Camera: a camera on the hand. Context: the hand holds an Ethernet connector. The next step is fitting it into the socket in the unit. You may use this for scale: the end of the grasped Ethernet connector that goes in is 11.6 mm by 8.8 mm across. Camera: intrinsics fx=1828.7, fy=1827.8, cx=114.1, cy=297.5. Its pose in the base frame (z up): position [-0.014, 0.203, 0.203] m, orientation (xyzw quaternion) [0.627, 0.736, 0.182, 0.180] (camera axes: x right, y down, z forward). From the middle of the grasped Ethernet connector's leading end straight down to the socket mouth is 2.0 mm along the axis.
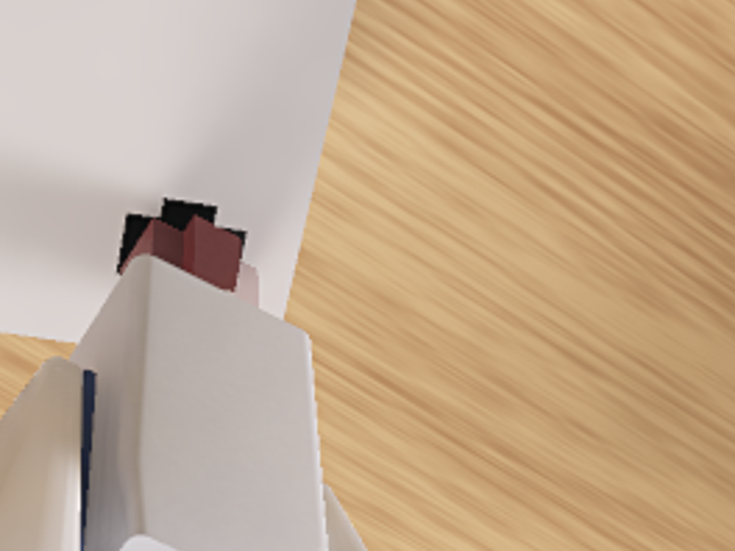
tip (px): (189, 267)
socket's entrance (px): (181, 252)
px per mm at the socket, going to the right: 10.2
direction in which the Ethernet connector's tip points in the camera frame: [0.05, -0.52, 0.86]
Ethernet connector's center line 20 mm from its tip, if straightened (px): (188, 376)
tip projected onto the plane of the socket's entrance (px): (189, 258)
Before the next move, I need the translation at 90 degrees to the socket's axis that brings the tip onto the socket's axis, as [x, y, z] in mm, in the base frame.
[-0.4, -0.9, 0.0]
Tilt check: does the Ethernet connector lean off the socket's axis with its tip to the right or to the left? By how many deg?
right, 0.5°
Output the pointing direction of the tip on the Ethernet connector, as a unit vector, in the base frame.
[-0.03, 0.00, -1.00]
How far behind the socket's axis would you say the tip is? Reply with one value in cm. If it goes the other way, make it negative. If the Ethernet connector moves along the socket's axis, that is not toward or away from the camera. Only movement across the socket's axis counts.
0.06
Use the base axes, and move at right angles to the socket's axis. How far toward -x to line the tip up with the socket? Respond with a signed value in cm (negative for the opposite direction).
0.04
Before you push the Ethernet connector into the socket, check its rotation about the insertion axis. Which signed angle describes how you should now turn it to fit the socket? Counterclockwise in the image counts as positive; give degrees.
+19.8°
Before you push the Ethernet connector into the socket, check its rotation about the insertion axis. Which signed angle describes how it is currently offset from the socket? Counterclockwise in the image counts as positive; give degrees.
-19.8°
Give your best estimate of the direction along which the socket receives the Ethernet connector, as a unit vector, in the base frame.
[0.00, 0.00, -1.00]
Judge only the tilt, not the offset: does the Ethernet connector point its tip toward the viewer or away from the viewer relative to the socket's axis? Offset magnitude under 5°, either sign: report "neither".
neither
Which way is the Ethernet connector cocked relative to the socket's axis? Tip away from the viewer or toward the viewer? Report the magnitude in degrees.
toward, 1.4°
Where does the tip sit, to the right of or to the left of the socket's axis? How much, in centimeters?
right, 0.08 cm
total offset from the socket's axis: 0.10 cm
